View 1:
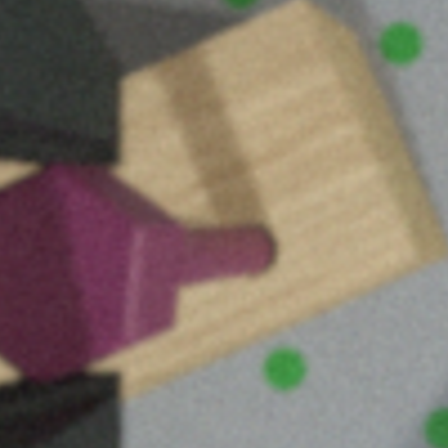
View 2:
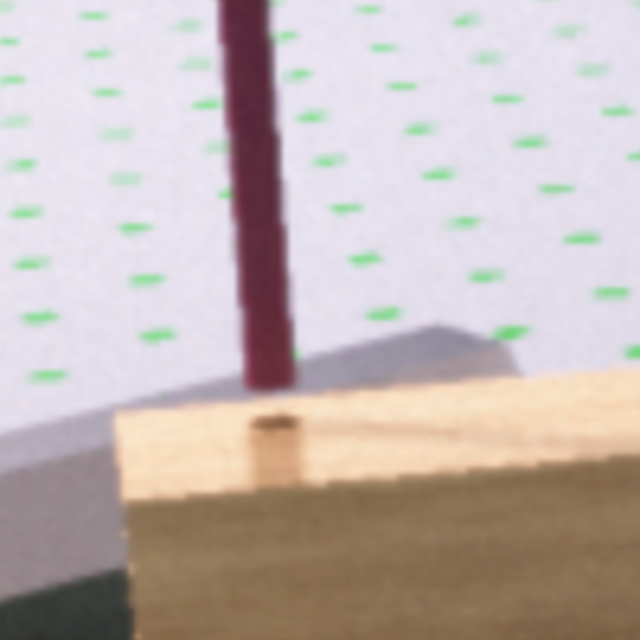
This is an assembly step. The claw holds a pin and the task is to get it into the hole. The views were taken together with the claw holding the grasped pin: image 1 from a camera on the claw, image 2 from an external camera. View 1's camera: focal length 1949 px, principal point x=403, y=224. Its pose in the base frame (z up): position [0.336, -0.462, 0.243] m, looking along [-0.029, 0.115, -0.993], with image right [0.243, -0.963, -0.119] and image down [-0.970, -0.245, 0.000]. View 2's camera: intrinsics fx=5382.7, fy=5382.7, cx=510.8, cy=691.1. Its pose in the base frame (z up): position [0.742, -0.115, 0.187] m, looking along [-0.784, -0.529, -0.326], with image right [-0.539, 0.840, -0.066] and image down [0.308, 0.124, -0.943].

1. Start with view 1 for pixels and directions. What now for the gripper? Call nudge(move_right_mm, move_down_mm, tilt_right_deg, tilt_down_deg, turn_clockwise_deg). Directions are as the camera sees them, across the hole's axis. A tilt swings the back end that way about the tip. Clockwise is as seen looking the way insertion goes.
nudge(-0.2, 0.0, 1, -1, 0)
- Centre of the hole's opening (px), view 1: x=251, y=249
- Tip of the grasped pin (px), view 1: x=246, y=250
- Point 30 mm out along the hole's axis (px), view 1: x=187, y=253
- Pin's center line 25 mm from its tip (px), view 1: x=190, y=256
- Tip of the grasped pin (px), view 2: x=270, y=385
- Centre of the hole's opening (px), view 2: x=275, y=422
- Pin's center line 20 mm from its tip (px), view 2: x=256, y=190
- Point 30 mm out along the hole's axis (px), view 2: x=251, y=130
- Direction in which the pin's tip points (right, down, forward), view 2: [0.05, 0.95, 0.32]
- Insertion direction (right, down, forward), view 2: [0.07, 0.94, 0.33]
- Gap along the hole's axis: 4 mm
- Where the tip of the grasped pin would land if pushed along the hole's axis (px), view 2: x=273, y=422
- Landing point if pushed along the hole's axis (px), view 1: x=253, y=249
